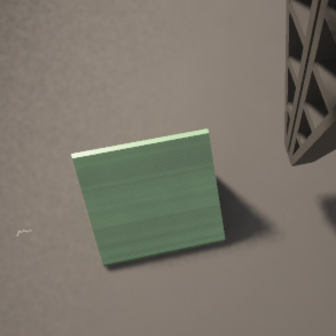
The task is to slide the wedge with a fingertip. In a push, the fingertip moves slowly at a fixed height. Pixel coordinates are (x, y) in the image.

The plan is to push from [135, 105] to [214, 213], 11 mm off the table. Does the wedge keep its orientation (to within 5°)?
No.

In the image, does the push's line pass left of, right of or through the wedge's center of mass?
Right of it

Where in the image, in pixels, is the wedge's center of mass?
[153, 194]

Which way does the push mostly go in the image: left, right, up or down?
down
